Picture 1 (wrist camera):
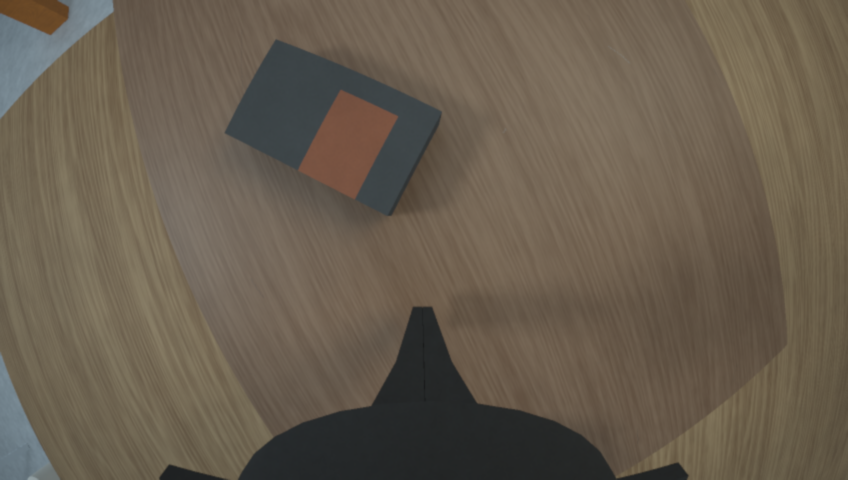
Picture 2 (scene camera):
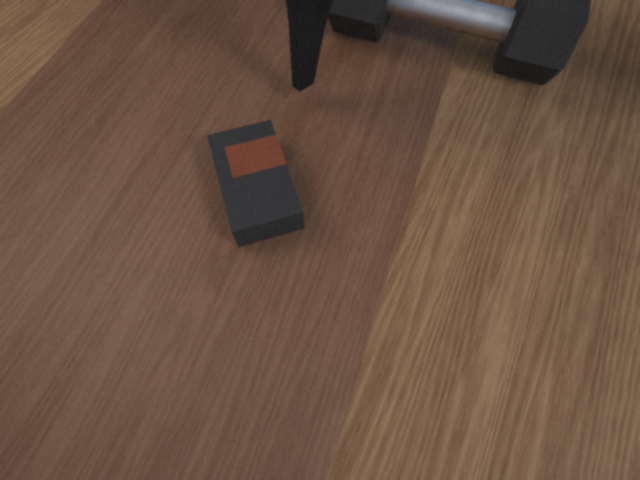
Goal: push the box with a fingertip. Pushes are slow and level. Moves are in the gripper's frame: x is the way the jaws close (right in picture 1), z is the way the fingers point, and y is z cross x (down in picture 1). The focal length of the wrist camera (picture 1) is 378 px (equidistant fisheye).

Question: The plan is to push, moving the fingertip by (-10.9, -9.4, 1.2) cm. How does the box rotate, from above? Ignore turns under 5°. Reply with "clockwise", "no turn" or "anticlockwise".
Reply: no turn
